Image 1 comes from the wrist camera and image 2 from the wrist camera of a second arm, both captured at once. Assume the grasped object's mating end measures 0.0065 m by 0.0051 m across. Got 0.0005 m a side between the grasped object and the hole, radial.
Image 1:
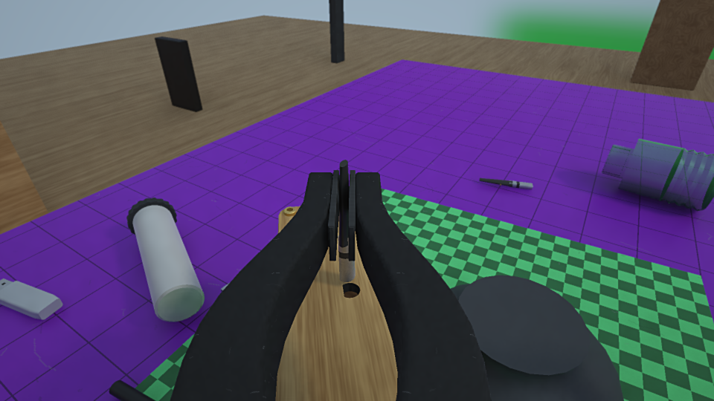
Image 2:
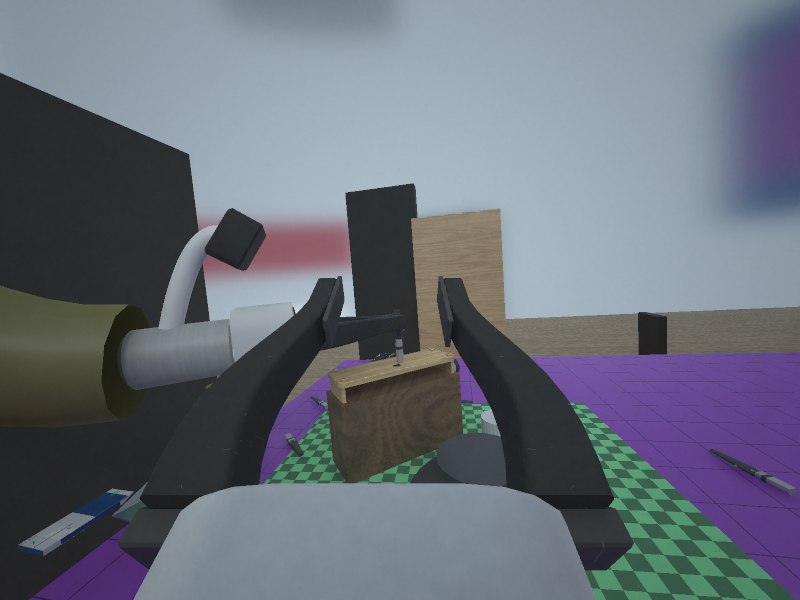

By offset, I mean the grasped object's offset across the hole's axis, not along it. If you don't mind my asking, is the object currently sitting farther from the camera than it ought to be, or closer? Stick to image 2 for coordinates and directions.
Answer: farther

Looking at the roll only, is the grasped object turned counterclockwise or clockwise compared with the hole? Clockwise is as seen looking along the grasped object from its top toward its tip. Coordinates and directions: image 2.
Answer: clockwise

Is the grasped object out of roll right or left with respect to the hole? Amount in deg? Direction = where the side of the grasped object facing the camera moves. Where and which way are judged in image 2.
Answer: left, 21 degrees
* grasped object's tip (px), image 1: (346, 276)
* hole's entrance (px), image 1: (349, 290)
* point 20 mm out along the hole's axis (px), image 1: (349, 248)
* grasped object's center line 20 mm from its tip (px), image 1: (345, 234)
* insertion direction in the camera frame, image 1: [0.00, 0.84, 0.54]
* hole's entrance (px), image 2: (396, 365)
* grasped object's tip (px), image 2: (400, 361)
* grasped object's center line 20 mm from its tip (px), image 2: (398, 339)
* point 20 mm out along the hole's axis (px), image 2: (394, 343)
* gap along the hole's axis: 2.8 mm
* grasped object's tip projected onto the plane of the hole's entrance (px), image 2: (400, 364)
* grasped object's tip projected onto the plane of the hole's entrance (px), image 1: (346, 281)

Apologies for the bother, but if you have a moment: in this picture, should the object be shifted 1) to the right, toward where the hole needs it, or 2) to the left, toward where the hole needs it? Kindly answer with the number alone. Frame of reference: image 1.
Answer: 1

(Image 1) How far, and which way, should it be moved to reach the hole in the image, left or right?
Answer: 1.2 mm right
